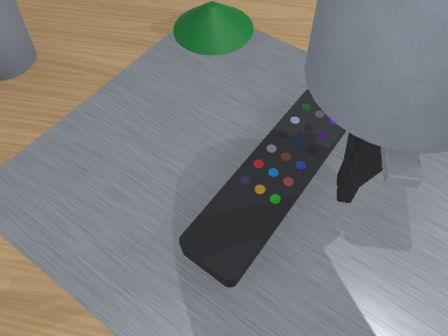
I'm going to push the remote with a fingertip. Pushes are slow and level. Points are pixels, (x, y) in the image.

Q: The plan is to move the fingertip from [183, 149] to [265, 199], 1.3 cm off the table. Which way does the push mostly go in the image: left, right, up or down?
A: right

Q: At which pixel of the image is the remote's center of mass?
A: [275, 175]

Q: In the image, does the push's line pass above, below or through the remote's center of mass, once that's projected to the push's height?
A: Below it

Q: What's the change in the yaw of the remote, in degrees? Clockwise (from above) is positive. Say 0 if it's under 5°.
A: -22
